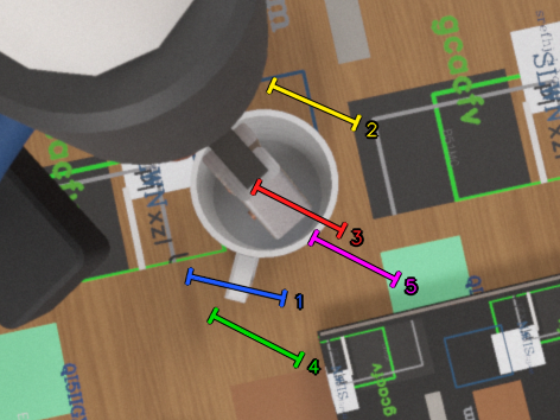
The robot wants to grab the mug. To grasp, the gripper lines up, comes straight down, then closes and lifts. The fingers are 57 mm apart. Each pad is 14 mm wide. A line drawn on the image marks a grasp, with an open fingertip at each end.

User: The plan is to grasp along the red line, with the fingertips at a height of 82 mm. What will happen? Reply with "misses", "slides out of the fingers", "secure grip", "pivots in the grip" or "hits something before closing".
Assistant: secure grip
